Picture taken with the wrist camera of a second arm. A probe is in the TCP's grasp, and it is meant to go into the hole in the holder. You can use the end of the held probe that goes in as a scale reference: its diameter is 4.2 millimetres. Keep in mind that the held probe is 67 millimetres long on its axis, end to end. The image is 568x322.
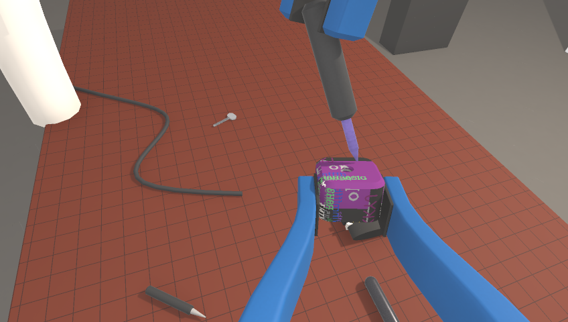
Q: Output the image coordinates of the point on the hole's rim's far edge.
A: [346, 166]
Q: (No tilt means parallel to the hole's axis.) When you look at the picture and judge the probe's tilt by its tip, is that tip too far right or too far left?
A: The tip is too far right.
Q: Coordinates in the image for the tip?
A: [357, 161]
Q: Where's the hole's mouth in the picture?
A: [346, 168]
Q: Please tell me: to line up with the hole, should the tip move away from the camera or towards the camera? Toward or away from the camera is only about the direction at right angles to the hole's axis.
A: Towards
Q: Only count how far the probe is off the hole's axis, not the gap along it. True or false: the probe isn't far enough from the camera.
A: False
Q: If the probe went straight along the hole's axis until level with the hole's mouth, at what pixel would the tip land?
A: [356, 162]
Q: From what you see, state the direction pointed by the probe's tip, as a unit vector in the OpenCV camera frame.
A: [0.32, 0.87, 0.37]
